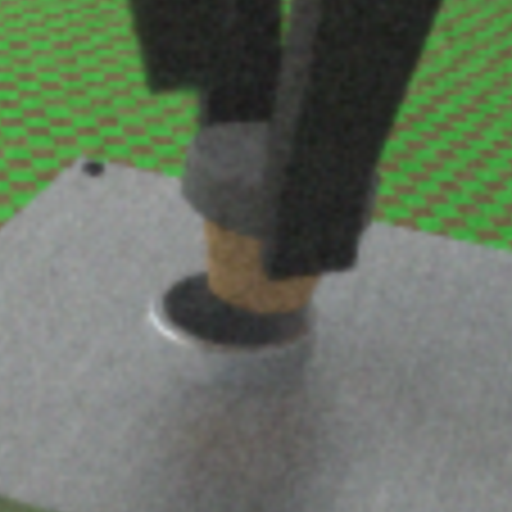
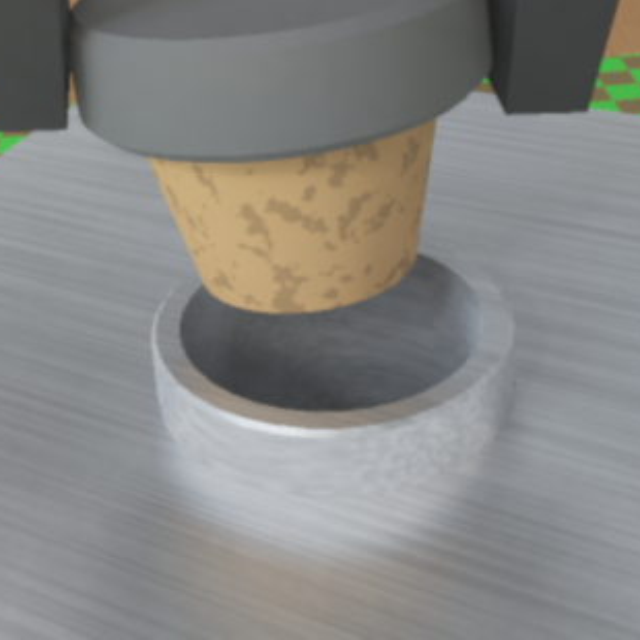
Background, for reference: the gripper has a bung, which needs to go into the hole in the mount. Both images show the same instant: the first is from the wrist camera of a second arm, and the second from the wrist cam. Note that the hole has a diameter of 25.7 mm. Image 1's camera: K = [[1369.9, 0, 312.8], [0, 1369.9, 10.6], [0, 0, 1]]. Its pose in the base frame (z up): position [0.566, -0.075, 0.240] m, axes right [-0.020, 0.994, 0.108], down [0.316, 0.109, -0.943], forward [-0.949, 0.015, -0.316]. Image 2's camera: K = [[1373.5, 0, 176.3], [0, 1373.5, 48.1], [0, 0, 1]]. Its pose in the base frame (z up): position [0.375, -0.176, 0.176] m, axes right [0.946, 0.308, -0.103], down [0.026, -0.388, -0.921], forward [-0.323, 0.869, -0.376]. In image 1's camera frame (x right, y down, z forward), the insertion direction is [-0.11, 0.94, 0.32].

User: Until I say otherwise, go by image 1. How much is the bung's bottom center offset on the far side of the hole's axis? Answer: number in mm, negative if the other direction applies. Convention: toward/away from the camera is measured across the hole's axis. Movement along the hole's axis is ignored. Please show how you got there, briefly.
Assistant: Image 1: bottom at (259, 287), hole at (234, 306)
Image 2: bottom at (308, 260), hole at (329, 317)
Let g be the gap along the axis, d the offset away from image 1's camera, and s the offset to the right in image 1
s ≈ 4.1 mm
In image 1 it looks 3.8 mm out along the axis: 0.86 g + 0.51 d = 3.8
In image 2 it looks -1.5 mm across the axis (right is positive): -0.97 d + 0.24 s = -1.5
Solving: g = 2.9 mm, d = 2.6 mm
=> +2.6
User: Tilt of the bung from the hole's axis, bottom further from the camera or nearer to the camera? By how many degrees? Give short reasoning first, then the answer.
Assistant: If it were straight, the bung would be seen about 60° from end-on
It's seen about 65° from end-on
Its top leans 65 - 60 = 5° further from the camera, so its bottom points nearer to the camera
=> Nearer, 5°
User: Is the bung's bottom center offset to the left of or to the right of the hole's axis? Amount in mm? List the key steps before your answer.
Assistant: Bottom at (259, 287), hole at (234, 306)
Gap along the axis ≈ 2.9 mm
Pushed straight in, it lands at (257, 301)
Its miss has a component of 22.7 px to the right
Scale that way ≈ 5.54 px/mm
Offset = 22.7 / 5.54 = 4.1 mm
=> Right, 4.1 mm
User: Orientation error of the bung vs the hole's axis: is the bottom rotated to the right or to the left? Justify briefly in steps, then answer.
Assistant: Bottom at (259, 287)
10 mm back along its center line: (269, 237)
If it were straight, that would be at (264, 238)
The difference has a component of 4.5 px to the right
At about 5.59 px/mm, that's 4.5 / 5.59 = 0.8 mm
Its top leans asin(0.8 / 10) = 5° that way, so its bottom points to the left
=> Left
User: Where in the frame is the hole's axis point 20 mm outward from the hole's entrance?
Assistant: (244, 206)
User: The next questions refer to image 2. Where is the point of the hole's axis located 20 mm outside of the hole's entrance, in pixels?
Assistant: (313, 104)
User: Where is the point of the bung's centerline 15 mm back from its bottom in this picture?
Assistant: (285, 99)
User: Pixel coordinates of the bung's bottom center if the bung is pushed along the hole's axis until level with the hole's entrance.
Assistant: (310, 289)
